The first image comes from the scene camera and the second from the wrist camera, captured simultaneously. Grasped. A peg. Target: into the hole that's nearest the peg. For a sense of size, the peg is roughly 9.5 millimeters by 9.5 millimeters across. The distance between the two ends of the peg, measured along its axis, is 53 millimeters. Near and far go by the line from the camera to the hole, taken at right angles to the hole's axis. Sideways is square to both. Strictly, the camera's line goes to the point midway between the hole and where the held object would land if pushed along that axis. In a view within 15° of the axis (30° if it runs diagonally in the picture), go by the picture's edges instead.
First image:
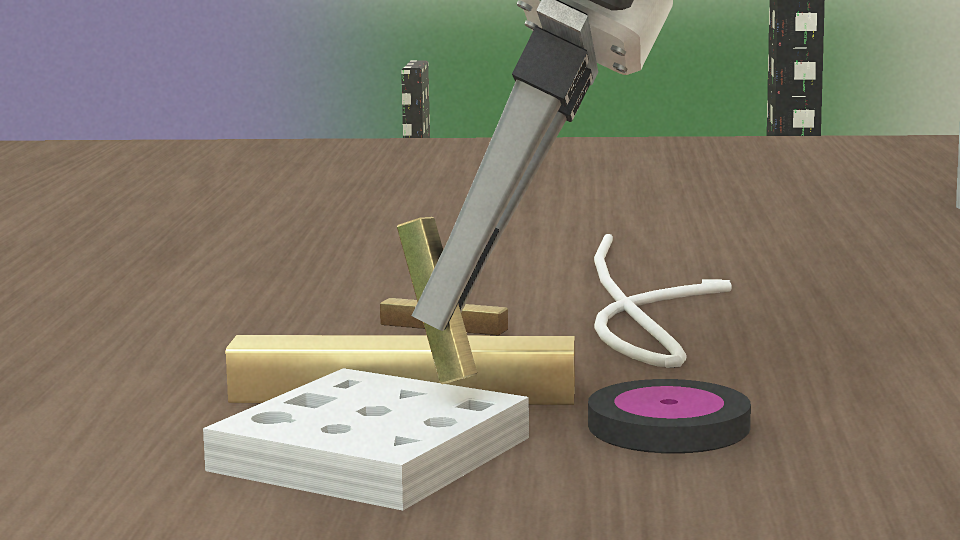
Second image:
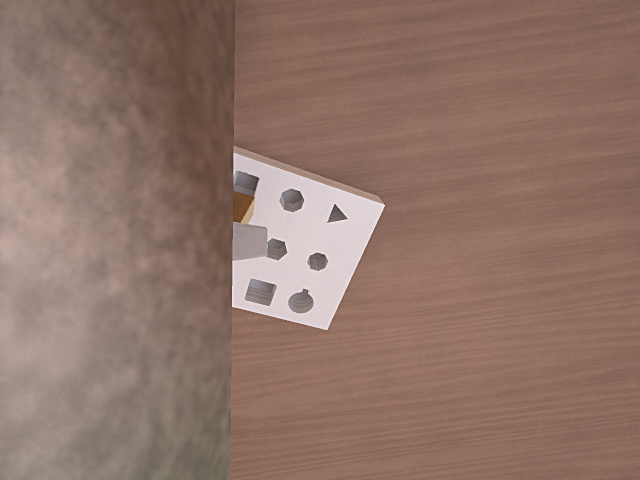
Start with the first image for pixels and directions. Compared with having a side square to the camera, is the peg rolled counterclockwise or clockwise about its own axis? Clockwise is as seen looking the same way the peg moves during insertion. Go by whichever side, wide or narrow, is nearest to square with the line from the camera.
Clockwise
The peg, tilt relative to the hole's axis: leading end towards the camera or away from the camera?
Towards
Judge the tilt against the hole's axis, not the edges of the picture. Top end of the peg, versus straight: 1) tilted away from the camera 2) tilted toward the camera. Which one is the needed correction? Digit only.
2
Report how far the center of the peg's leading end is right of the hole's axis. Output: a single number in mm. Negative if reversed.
-5
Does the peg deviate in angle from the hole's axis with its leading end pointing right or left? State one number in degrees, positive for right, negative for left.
14.5
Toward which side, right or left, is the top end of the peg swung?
left
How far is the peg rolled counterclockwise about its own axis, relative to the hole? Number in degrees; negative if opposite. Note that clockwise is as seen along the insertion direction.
5.7
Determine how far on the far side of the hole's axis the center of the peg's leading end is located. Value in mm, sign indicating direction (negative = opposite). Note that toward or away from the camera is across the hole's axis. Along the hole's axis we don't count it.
1
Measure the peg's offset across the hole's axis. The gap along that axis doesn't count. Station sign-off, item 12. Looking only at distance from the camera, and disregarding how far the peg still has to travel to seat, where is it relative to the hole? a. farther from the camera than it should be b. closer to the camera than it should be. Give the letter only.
a
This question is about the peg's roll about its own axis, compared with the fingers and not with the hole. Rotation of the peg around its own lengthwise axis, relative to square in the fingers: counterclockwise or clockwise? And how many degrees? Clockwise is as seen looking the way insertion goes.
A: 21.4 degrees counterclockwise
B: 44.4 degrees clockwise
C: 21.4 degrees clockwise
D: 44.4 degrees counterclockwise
C
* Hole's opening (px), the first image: [474, 404]
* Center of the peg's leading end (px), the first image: [459, 379]
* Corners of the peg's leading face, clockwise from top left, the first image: [442, 384], [464, 378], [476, 375], [454, 381]
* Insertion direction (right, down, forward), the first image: [0.02, 0.98, 0.22]
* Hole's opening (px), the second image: [244, 185]
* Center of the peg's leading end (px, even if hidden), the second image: [243, 202]
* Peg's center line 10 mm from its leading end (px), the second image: [234, 217]
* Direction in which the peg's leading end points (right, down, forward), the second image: [0.16, -0.66, 0.73]
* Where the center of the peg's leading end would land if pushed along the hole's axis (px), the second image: [246, 196]
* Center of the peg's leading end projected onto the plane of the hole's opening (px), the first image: [459, 404]
